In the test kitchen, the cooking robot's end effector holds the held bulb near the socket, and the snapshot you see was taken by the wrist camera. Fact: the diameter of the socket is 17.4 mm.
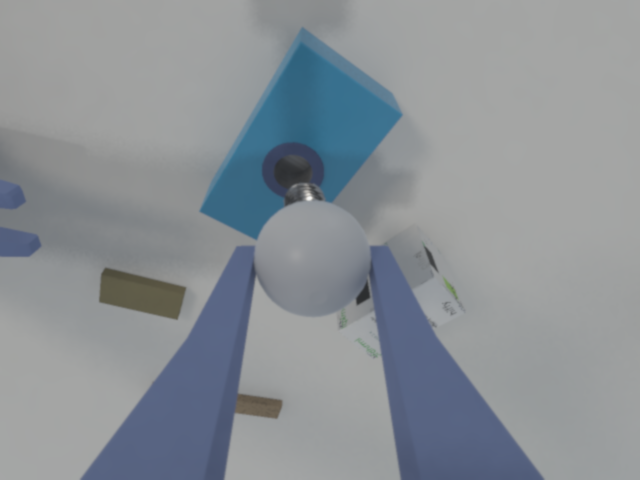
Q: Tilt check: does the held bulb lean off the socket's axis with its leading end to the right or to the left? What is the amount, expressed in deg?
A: left, 5°
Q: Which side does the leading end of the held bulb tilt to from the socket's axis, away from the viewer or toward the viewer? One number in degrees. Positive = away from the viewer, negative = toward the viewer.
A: 2
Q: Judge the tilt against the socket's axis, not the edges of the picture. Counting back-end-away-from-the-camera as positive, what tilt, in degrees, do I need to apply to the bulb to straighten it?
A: 2 degrees
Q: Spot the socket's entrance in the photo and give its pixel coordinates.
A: (293, 172)
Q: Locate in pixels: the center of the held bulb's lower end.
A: (304, 199)
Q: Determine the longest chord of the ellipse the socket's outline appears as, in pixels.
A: 39 px
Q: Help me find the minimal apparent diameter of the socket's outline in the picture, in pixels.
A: 35 px
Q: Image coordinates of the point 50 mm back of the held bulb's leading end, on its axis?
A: (315, 280)
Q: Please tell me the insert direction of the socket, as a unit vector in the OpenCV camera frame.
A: [-0.01, -0.60, 0.80]
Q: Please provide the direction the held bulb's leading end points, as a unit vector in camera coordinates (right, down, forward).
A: [-0.10, -0.57, 0.81]
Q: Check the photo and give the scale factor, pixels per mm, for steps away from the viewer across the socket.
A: 2.0
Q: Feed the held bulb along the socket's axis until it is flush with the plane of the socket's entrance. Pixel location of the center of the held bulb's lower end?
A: (305, 174)
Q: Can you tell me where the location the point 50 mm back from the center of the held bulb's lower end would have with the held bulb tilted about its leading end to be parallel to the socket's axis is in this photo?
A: (301, 284)
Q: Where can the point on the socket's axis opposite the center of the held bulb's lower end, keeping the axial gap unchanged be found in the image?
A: (290, 198)
